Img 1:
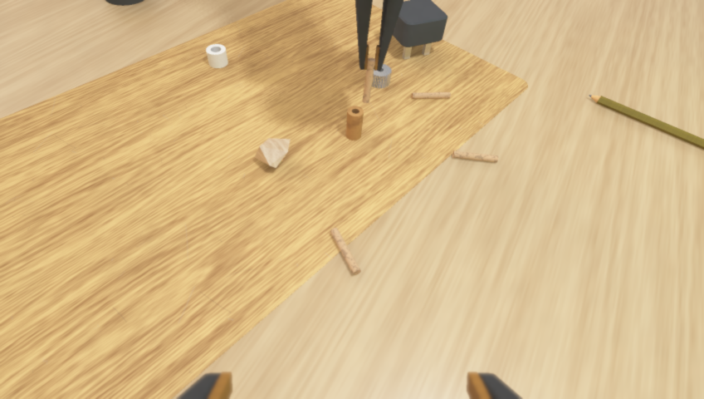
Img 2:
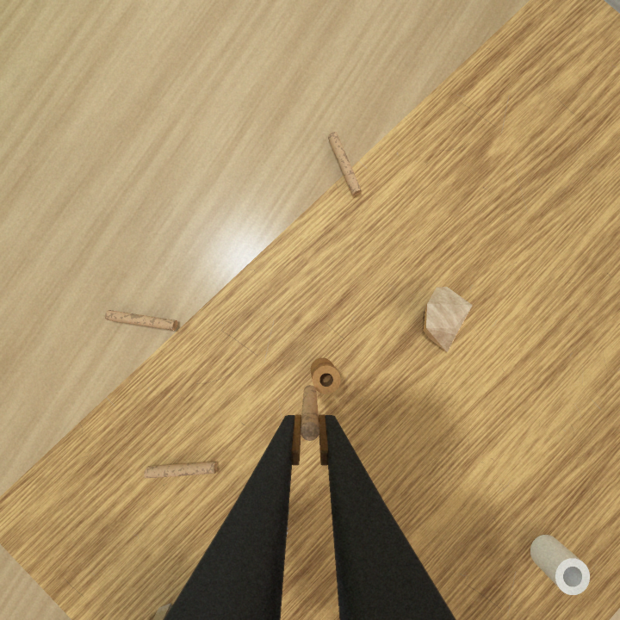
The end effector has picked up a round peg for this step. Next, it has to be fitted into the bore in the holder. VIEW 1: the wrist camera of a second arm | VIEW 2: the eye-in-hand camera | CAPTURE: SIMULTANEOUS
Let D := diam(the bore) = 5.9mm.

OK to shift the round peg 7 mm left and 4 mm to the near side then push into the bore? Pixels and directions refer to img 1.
No. Tilt the round peg's back end 3.4° to the near side, pivoting on its tip. Then make that move, and slide it straight in.
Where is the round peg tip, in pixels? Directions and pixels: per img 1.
(365, 101)
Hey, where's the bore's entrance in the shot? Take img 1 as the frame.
(355, 111)
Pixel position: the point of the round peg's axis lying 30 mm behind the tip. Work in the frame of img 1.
(370, 64)
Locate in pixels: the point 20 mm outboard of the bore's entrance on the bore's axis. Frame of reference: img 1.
(357, 88)
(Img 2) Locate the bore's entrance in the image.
(326, 379)
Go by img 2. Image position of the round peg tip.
(310, 391)
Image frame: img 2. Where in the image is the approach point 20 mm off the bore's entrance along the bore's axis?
(331, 392)
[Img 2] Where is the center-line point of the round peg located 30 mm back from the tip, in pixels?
(310, 425)
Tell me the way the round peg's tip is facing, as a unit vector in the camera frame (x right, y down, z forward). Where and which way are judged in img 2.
[0.00, -0.02, 1.00]
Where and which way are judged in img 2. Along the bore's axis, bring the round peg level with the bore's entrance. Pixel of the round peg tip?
(309, 387)
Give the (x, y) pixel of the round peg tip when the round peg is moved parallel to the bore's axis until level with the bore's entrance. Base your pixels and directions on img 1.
(365, 108)
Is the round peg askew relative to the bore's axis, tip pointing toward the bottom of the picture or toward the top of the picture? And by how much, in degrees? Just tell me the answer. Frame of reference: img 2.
up, 3.2°
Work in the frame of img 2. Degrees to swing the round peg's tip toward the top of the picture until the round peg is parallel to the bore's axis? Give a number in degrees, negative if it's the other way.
-3.2
